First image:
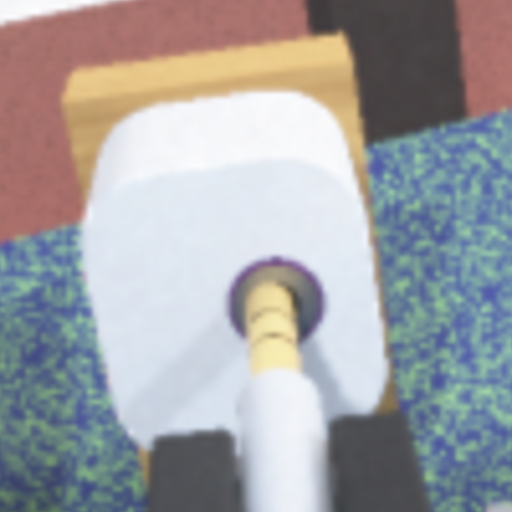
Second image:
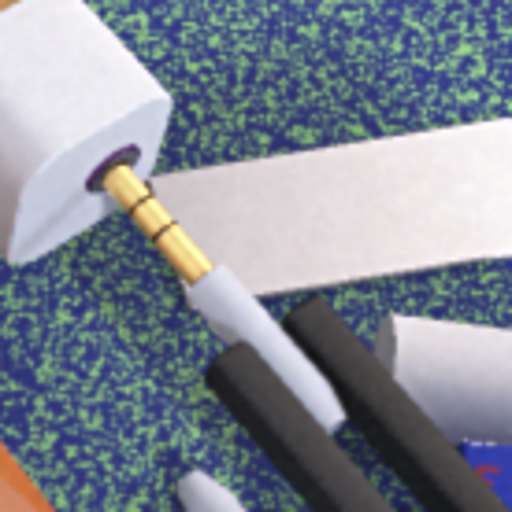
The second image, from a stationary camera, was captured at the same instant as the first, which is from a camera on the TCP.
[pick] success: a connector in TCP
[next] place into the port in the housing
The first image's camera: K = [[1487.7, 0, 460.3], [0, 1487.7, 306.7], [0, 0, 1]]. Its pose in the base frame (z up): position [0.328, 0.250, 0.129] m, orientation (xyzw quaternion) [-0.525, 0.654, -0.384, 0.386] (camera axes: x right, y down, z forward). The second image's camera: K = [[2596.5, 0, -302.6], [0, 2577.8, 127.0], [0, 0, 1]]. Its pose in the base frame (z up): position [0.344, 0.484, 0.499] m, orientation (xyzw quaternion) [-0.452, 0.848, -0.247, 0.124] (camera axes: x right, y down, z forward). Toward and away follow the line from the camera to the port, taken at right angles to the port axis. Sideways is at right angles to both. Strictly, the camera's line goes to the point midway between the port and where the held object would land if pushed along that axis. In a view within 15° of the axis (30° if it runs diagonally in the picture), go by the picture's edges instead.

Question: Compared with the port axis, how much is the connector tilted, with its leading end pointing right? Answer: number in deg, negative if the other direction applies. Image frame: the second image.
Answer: 1
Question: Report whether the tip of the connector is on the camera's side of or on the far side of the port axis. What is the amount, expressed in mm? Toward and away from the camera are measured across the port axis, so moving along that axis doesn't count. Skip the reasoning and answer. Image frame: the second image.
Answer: 1.0 mm to the camera's side
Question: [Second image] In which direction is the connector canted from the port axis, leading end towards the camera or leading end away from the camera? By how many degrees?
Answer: 2° towards
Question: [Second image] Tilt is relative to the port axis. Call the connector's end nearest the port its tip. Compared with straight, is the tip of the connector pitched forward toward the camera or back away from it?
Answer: The tip is pitched forward toward the camera.
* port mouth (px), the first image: (276, 305)
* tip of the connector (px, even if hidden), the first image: (268, 302)
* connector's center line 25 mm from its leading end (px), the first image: (276, 387)
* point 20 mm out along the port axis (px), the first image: (282, 367)
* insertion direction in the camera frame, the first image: [-0.15, -0.39, 0.91]
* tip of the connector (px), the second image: (112, 172)
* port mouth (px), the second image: (114, 171)
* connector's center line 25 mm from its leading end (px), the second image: (190, 263)
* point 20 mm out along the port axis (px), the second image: (177, 241)
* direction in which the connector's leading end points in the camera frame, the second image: [-0.56, -0.72, 0.41]
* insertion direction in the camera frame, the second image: [-0.56, -0.71, 0.43]
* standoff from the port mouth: 0.2 mm
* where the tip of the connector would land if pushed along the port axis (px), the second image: (111, 171)
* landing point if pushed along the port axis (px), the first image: (268, 301)
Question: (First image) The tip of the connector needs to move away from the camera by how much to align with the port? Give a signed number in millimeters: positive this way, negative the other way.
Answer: 0.6
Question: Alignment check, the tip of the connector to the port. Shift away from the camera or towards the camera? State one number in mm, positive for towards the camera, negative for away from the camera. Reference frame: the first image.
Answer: -0.6
